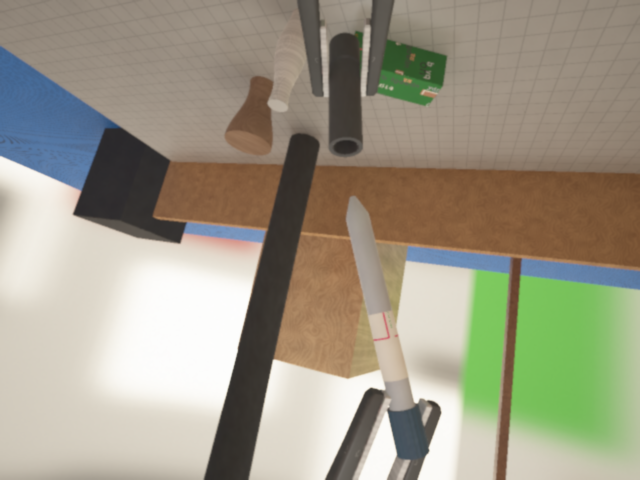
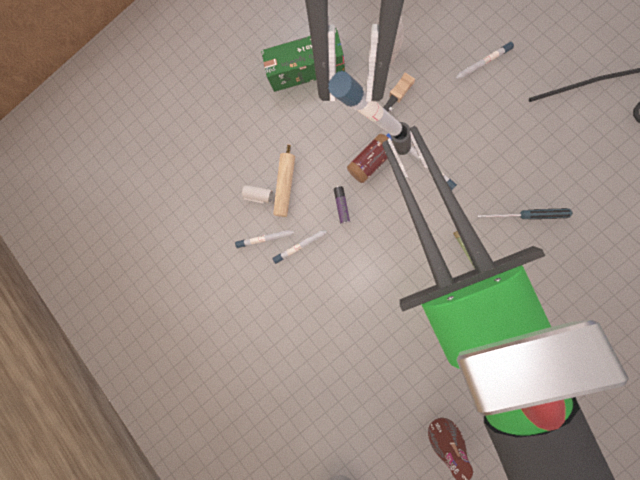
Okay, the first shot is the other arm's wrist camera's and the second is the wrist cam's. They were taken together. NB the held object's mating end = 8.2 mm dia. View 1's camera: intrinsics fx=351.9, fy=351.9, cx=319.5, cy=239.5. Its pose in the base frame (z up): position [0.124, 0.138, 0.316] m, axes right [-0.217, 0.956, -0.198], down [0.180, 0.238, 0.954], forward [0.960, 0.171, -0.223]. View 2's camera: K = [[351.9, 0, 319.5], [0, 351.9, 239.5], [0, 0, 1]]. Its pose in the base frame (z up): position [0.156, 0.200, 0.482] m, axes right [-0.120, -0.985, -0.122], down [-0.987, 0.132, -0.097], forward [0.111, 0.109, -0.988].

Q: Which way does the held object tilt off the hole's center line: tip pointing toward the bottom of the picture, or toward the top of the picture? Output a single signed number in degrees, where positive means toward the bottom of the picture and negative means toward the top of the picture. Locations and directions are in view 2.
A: 1
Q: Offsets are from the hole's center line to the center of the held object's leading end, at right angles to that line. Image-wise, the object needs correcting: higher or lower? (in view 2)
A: Higher
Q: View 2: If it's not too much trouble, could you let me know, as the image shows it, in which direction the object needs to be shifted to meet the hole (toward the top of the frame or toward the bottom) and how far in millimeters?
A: Toward the top of the frame, 4.6 mm
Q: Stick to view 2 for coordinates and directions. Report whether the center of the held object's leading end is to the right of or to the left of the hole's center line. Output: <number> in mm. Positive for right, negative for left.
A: -0.2
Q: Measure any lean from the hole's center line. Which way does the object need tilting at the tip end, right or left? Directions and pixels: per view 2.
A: Left
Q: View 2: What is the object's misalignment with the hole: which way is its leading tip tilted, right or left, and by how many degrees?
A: Right, 13 degrees
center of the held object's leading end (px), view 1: (352, 197)
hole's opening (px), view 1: (345, 147)
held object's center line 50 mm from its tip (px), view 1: (386, 338)
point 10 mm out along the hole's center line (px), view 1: (346, 170)
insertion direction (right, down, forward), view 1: [0.01, -0.94, 0.33]
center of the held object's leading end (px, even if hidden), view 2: (398, 131)
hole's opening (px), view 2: (400, 132)
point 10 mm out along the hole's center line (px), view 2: (399, 128)
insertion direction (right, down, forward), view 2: [0.26, -0.07, 0.96]
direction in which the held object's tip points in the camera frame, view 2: [0.47, -0.05, 0.88]
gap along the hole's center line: 23.4 mm
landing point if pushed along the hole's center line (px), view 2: (399, 139)
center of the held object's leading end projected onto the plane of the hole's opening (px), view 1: (351, 141)
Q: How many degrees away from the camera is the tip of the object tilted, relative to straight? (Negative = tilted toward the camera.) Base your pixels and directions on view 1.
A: -7°
